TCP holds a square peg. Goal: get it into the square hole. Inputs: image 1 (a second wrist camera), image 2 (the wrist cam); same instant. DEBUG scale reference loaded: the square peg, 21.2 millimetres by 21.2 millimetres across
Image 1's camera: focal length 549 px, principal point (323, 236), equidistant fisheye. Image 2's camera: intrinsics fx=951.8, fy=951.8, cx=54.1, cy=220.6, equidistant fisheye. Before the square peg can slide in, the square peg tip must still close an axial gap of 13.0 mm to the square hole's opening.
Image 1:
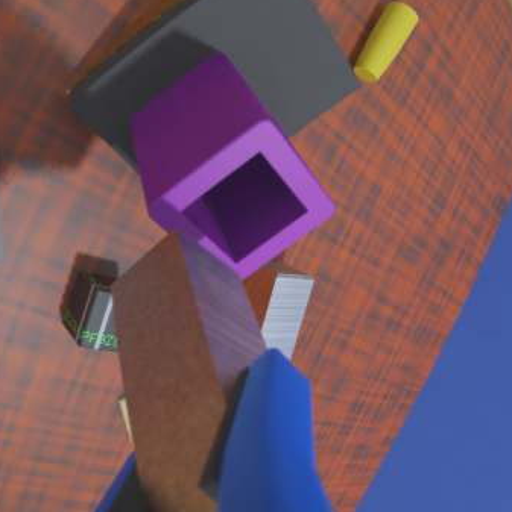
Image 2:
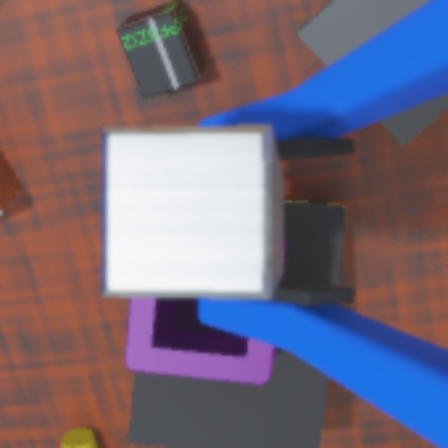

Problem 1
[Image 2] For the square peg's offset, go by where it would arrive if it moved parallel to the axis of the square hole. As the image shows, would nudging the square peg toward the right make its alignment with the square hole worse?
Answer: Yes
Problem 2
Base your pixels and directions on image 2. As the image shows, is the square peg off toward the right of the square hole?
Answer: Yes
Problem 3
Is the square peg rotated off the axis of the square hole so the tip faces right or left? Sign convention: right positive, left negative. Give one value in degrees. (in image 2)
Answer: 0.0
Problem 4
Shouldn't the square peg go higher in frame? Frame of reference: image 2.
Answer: No
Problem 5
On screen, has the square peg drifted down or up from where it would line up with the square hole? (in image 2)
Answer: Up
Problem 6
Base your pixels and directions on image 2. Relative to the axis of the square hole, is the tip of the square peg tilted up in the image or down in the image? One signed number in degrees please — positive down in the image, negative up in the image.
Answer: 1.2
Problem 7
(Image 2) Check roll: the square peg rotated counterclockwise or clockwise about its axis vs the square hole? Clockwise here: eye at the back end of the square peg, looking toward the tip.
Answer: Counterclockwise
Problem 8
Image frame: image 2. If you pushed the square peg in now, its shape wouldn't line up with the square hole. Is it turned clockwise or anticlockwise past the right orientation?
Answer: It's turned anticlockwise past it.
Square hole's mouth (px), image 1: (247, 211)
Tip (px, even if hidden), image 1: (174, 276)
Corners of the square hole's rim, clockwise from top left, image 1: (180, 211), (260, 151), (308, 211), (236, 264)
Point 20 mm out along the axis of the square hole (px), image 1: (271, 261)
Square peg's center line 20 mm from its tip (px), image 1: (190, 340)
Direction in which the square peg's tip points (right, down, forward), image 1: [-0.35, -0.60, 0.72]
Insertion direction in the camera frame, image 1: [-0.37, -0.59, 0.72]
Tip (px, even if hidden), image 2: (237, 225)
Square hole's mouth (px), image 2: (203, 304)
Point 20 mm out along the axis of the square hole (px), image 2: (194, 312)
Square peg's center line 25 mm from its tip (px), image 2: (229, 223)
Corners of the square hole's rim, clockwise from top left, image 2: (159, 251), (256, 260), (246, 357), (150, 347)
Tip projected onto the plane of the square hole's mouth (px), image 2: (240, 225)
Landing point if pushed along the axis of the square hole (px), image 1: (165, 242)
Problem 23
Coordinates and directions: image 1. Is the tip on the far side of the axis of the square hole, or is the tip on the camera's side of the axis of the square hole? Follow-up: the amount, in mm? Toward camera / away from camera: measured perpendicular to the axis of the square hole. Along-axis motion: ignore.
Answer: 0.4 mm to the far side
